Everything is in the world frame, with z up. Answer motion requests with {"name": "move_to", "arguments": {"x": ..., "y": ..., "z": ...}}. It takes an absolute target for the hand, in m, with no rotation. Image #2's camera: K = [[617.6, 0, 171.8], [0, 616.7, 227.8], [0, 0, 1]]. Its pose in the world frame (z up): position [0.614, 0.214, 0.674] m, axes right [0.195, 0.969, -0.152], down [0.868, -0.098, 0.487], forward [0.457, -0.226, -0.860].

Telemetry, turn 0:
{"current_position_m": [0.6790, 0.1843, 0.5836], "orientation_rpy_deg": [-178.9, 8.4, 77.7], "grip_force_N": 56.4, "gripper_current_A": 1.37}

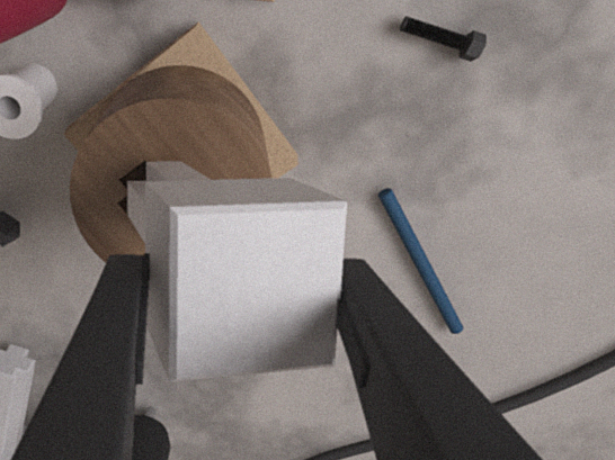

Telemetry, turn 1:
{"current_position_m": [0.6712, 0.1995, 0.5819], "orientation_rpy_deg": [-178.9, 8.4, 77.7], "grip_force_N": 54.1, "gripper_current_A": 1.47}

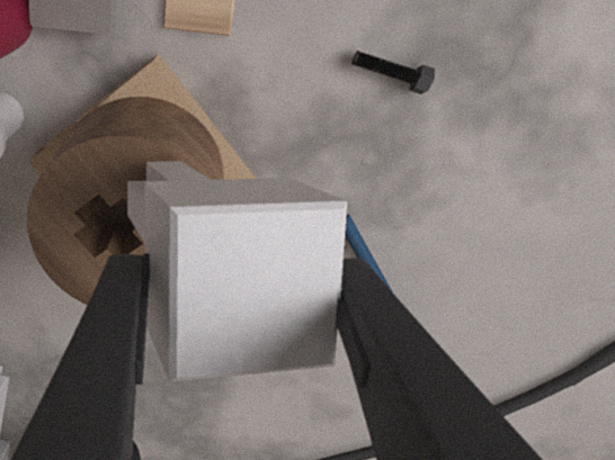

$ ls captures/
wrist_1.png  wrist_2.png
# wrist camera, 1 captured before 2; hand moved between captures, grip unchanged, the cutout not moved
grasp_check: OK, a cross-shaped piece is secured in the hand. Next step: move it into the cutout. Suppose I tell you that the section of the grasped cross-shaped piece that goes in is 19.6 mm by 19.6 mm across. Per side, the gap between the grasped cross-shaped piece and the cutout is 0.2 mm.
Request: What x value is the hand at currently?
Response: 0.6712 m
